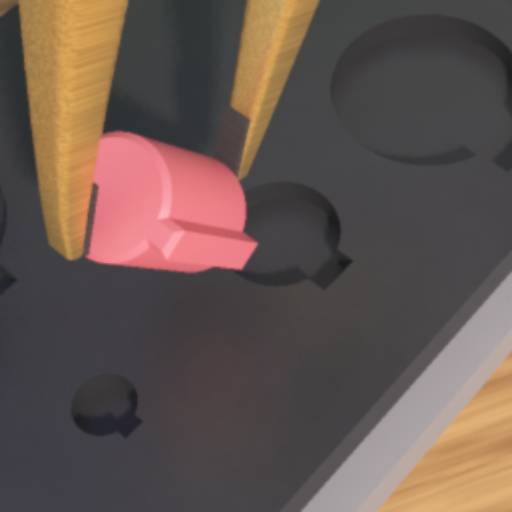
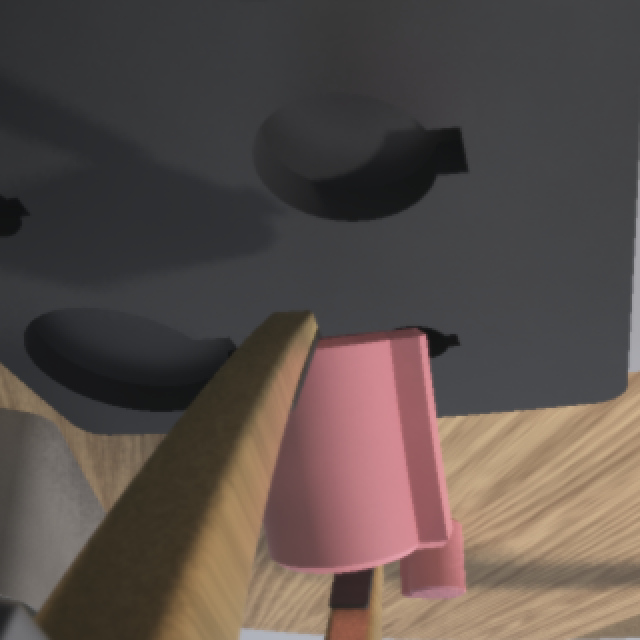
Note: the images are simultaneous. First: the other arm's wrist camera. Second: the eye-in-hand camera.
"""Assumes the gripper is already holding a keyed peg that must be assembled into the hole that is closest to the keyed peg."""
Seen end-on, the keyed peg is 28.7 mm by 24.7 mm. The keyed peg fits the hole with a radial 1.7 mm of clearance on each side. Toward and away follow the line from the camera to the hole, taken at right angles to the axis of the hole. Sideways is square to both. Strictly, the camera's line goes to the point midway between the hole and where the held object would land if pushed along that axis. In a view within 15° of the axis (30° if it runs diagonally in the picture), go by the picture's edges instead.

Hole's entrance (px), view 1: [279, 232]
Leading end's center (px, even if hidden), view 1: [195, 213]
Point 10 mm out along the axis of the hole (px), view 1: [275, 208]
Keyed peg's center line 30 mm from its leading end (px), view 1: [118, 198]
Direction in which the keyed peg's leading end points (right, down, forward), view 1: [0.36, 0.11, 0.93]
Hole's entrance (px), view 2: [345, 162]
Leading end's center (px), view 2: [316, 338]
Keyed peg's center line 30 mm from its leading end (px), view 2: [345, 532]
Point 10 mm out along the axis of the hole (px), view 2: [338, 216]
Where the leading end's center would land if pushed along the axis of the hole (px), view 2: [327, 231]
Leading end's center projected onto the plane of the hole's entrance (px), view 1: [208, 261]
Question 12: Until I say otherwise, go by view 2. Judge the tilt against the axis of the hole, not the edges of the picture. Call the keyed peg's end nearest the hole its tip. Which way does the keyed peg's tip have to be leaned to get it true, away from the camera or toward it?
Away
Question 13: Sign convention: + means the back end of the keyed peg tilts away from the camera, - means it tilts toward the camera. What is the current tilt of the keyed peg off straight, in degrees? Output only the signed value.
+30.3
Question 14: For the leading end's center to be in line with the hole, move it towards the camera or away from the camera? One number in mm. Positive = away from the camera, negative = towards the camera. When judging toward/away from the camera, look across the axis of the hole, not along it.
-17.3
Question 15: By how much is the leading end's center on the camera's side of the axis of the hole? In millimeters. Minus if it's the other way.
-17.3
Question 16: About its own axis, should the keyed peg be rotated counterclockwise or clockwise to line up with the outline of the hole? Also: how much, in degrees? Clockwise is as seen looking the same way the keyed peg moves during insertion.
Counterclockwise, 0.5 deg
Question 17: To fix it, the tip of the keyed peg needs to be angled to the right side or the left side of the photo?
It needs to be angled to the right side.
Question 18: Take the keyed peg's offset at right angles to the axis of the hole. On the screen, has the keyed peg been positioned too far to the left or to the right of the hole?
It has been positioned too far to the left.
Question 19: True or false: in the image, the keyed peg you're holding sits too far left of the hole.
True
